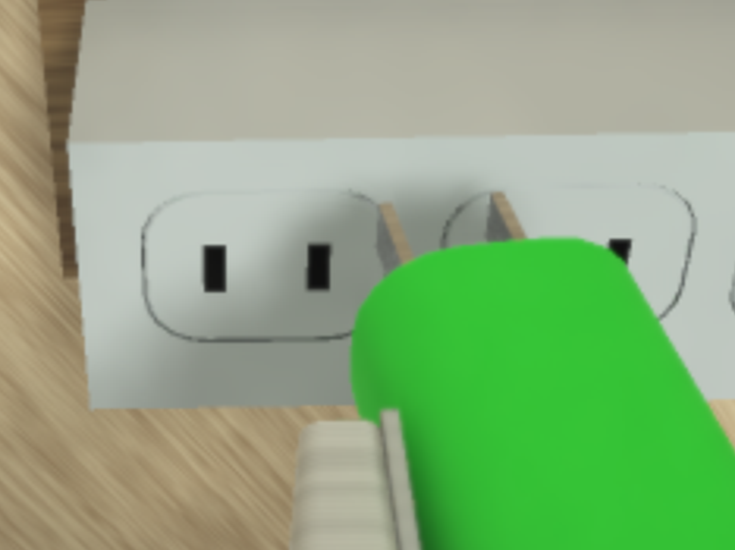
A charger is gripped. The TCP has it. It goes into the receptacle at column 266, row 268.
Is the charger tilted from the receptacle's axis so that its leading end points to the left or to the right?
left
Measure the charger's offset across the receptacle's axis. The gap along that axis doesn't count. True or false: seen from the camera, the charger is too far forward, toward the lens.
True
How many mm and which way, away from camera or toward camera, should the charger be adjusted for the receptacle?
10.8 mm away from the camera.
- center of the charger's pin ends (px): [438, 217]
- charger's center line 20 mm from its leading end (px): [493, 342]
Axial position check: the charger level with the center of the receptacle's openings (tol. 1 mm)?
no
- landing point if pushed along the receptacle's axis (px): [428, 176]
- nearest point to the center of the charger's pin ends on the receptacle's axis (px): [269, 311]
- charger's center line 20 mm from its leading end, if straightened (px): [468, 345]
